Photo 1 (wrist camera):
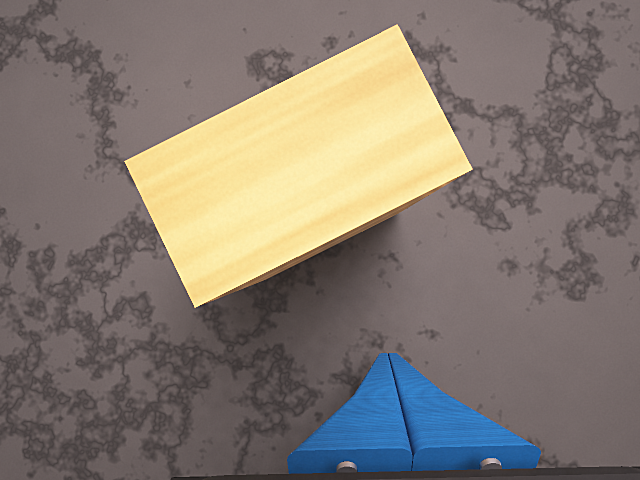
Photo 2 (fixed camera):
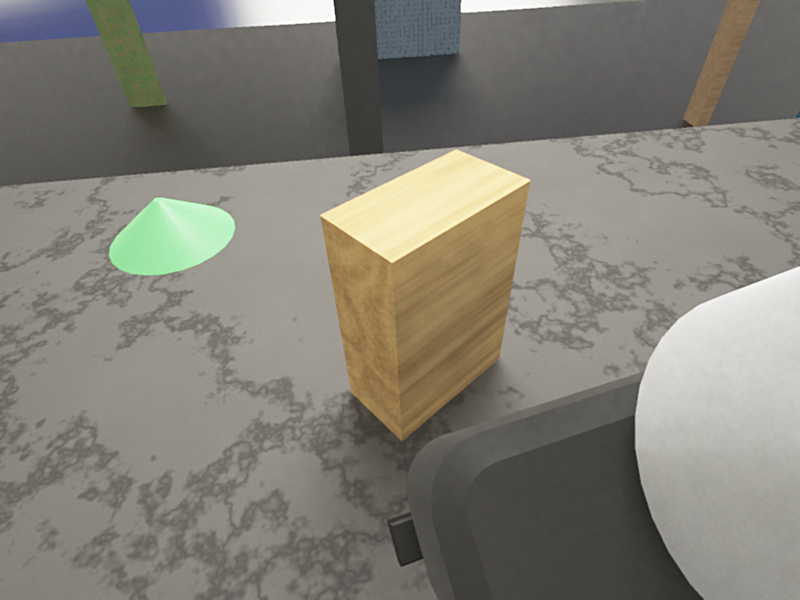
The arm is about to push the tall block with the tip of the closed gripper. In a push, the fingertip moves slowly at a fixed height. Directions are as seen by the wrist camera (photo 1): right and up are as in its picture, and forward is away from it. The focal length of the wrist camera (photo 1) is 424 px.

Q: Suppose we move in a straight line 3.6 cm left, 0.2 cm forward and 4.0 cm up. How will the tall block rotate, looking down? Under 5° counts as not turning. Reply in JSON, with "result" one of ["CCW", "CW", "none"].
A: {"result": "CW"}

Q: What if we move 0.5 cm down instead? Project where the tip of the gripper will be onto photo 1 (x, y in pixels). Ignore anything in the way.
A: (387, 369)

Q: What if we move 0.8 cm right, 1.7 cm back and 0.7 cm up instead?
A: (421, 349)
